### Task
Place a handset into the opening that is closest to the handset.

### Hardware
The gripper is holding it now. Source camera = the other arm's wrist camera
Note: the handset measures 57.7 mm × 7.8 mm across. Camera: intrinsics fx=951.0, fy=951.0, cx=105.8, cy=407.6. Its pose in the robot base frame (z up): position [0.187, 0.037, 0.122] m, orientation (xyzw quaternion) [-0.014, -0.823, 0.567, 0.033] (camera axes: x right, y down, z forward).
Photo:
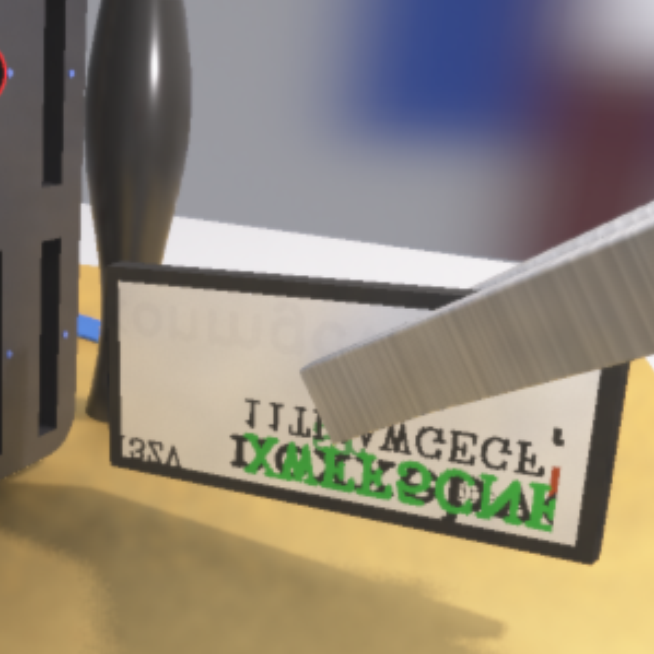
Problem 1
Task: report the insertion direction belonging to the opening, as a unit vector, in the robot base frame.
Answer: [0.78, -0.62, 0.00]

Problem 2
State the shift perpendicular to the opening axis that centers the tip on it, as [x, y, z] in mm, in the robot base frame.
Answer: [-0.1, -0.1, 2.8]

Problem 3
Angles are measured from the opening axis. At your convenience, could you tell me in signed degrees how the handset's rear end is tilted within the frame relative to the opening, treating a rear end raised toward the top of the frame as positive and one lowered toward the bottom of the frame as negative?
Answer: +5°

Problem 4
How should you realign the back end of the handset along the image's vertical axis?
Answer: Tilt it down

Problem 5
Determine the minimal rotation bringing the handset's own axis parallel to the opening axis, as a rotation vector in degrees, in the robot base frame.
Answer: [-3, -3, -3]

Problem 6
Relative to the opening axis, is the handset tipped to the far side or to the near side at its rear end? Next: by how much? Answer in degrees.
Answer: far side, 2°

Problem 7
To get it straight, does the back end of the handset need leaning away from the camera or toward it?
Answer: Toward the camera

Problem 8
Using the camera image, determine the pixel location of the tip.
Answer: (112, 365)

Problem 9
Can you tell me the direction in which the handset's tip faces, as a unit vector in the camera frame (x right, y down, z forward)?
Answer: [-0.85, -0.15, 0.50]

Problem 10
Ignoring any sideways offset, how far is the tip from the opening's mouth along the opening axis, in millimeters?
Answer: 23 mm

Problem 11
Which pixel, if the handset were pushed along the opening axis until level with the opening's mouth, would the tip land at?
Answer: (48, 349)

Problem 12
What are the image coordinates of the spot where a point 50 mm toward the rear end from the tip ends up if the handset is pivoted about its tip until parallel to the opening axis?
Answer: (274, 406)
